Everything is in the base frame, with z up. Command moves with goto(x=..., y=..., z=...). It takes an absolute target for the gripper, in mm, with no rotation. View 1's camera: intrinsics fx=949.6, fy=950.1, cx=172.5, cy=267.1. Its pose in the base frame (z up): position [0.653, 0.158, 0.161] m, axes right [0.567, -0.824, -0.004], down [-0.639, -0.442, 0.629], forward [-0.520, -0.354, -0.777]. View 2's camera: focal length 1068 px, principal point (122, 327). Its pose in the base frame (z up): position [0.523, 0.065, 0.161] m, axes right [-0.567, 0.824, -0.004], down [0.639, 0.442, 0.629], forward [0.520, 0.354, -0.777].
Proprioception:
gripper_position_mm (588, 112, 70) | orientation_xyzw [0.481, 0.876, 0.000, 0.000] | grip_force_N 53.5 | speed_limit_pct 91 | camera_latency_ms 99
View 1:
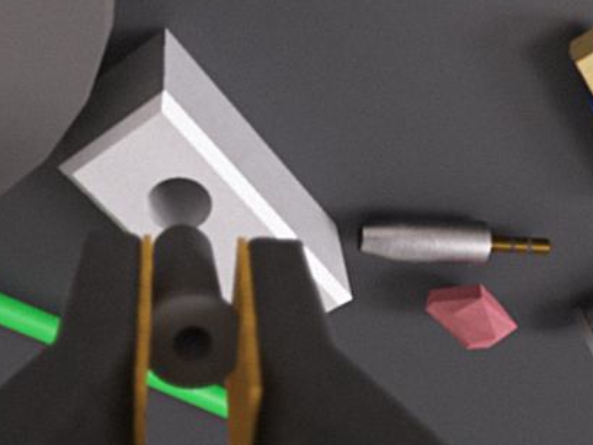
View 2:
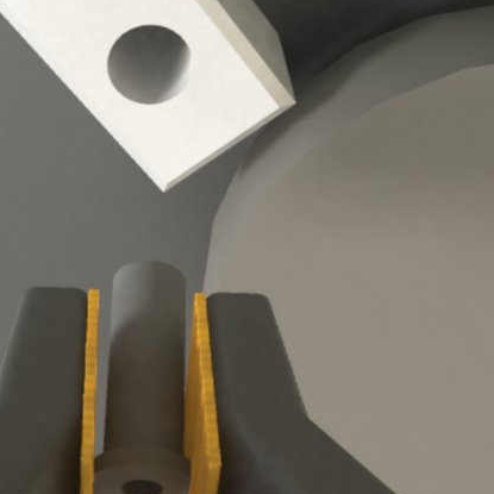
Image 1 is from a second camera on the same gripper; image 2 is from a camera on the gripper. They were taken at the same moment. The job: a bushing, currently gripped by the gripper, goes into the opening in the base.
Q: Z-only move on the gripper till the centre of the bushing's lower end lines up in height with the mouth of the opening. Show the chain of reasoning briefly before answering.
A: Now at (588, 112, 70)
Move by (0, 0, -31)
x: 588 + 0 = 588
y: 112 + 0 = 112
z: 70 - 31 = 39
Answer: goto(x=588, y=112, z=39)
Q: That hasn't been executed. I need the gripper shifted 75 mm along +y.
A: goto(x=588, y=187, z=70)
